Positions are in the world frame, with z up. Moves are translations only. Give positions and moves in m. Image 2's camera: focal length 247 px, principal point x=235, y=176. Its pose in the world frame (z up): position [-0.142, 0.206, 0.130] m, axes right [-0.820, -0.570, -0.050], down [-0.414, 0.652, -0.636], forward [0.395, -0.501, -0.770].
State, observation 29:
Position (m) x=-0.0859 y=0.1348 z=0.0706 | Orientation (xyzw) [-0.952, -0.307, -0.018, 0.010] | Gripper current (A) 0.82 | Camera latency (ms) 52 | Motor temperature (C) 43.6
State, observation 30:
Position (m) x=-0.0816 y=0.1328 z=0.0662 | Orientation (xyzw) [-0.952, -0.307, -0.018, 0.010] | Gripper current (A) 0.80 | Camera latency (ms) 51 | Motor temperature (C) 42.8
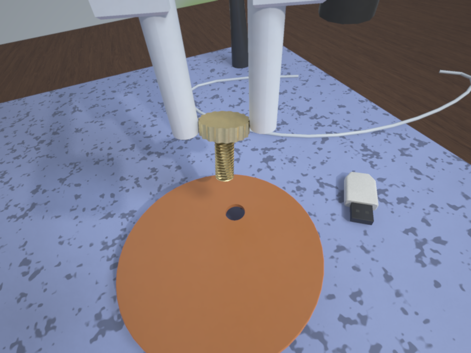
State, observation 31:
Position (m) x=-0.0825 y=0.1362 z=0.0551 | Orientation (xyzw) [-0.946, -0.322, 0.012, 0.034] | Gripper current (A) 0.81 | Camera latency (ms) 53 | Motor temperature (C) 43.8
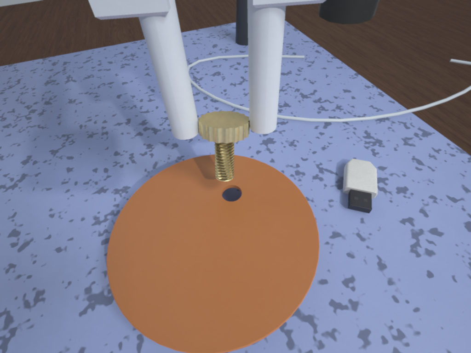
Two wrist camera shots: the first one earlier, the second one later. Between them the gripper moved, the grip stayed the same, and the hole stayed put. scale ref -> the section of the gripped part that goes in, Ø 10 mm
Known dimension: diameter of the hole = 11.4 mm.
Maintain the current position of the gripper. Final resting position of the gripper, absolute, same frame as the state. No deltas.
x=-0.0825 y=0.1362 z=0.0551
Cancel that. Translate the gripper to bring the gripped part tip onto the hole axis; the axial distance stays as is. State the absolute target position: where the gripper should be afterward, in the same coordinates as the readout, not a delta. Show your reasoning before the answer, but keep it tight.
Now at x=-0.0825 y=0.1362 z=0.0551
Move by x=-0.0039 y=0.0002 z=0.0000
x: -0.0825 - 0.0039 = -0.0864
y: 0.1362 + 0.0002 = 0.1364
z: 0.0551 + 0.0000 = 0.0551
Final answer: x=-0.0864 y=0.1364 z=0.0551
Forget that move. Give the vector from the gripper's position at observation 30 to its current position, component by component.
x=-0.0009 y=0.0034 z=-0.0111
